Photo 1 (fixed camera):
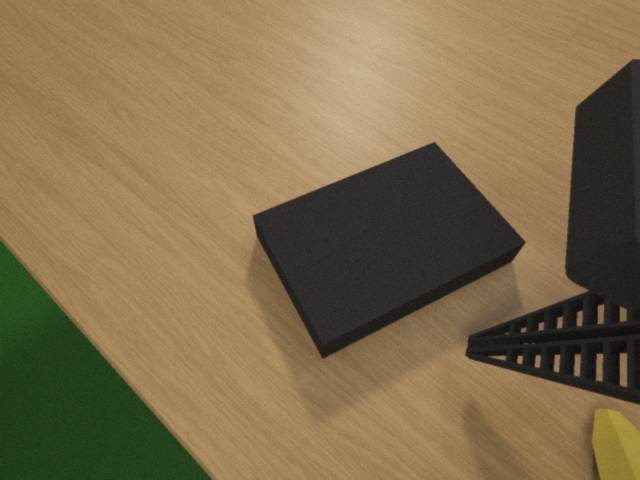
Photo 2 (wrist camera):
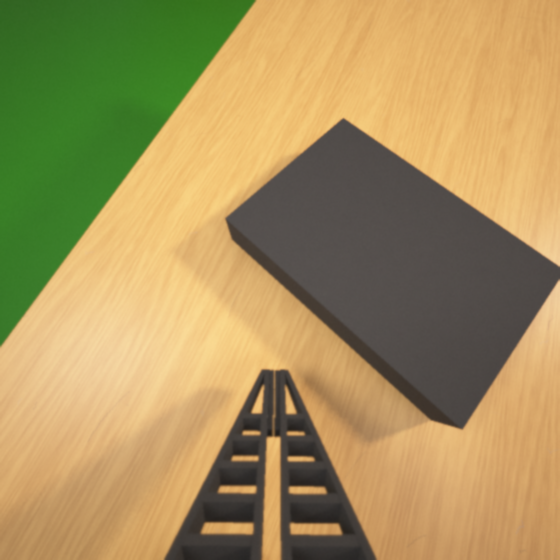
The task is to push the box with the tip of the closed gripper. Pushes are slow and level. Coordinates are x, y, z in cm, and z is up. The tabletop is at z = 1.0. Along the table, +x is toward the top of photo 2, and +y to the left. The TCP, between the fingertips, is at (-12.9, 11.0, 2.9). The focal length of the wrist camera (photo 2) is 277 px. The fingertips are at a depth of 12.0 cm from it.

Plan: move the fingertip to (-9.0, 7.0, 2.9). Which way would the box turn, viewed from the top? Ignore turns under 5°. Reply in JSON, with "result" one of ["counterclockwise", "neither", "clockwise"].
{"result": "neither"}
